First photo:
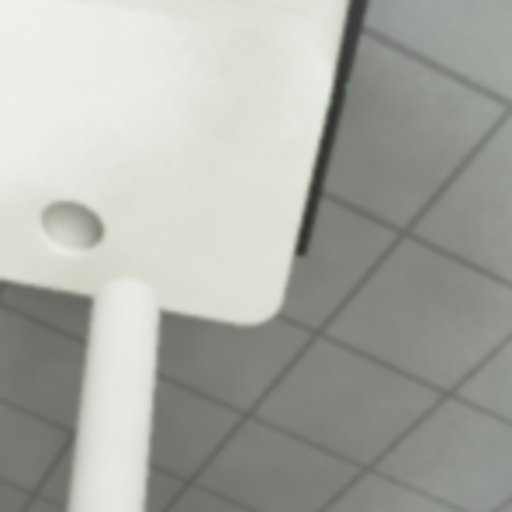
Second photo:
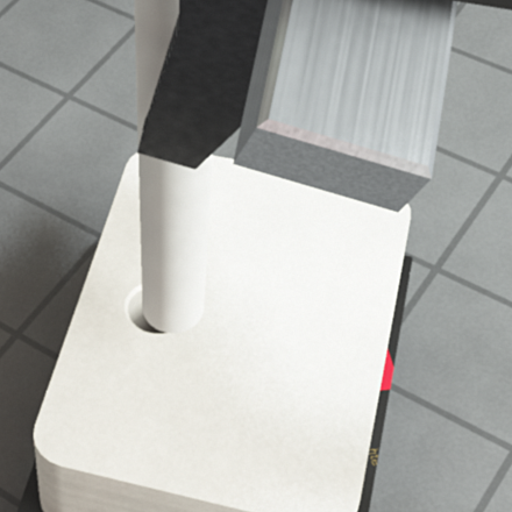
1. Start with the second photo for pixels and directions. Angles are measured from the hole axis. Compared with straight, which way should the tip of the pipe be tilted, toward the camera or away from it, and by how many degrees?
Toward the camera, 8°
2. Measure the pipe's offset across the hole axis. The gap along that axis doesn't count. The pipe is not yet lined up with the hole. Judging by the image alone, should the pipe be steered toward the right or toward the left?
Toward the left
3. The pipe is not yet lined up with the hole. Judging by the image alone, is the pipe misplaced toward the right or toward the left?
Toward the right
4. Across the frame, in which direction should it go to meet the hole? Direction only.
left
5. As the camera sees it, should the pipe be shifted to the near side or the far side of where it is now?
the far side
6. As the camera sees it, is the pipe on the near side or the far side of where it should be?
the near side
